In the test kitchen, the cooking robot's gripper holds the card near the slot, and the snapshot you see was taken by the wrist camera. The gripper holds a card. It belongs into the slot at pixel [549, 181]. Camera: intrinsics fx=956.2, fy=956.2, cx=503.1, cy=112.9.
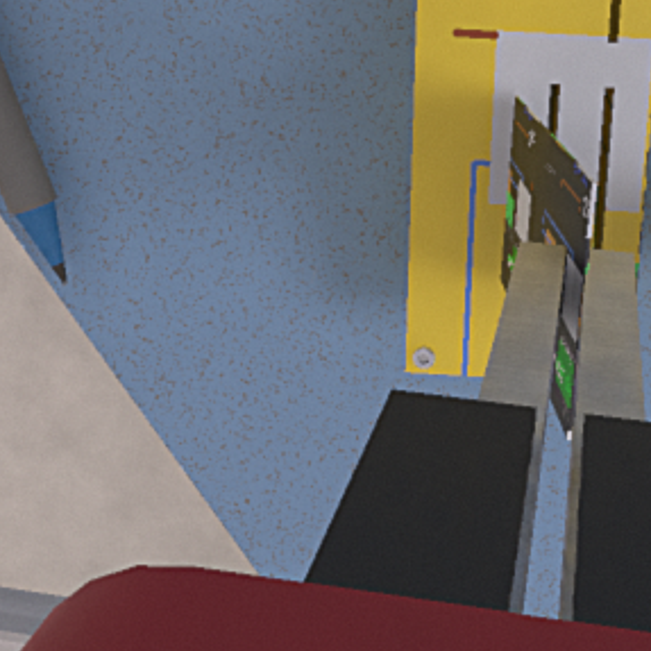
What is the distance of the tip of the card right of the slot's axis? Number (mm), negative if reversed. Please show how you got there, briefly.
Tip at [508, 189], slot at [549, 181]
Gap along the axis ≈ 0.5 mm
Pushed straight in, it lands at [509, 189]
Its miss has a component of 40.1 px left
Scale that way ≈ 3.53 px/mm
Offset = 40.1 / 3.53 = 11.4 mm
Final answer: -11.4
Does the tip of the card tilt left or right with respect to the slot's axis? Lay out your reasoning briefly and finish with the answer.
Tip at [508, 189]
50 mm back along its center line: [544, 251]
If it were straight, that would be at [503, 251]
The difference has a component of 40.7 px right
At about 4.31 px/mm, that's 40.7 / 4.31 = 9.4 mm
Its tail end leans asin(9.4 / 50) = 11° that way, so its tip points left
Final answer: left
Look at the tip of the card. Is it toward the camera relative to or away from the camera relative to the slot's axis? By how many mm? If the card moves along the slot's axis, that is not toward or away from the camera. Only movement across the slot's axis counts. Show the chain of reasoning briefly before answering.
Tip at [508, 189], slot at [549, 181]
Gap along the axis ≈ 0.5 mm
Pushed straight in, it lands at [509, 189]
Its miss has a component of 8.2 px away from the camera
Scale that way ≈ 3.4 px/mm
Offset = 8.2 / 3.4 = 2.4 mm
Final answer: 2.4 mm away
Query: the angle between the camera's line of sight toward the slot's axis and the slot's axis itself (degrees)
16
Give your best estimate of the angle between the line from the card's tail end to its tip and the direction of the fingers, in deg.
15
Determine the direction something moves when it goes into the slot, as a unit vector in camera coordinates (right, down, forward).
[0.03, -0.21, 0.98]
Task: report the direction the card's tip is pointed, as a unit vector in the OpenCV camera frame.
[-0.16, -0.21, 0.96]
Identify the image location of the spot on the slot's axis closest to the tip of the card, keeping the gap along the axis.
[549, 181]
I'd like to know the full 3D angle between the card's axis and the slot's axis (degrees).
11
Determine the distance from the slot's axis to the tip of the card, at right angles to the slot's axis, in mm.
11.6
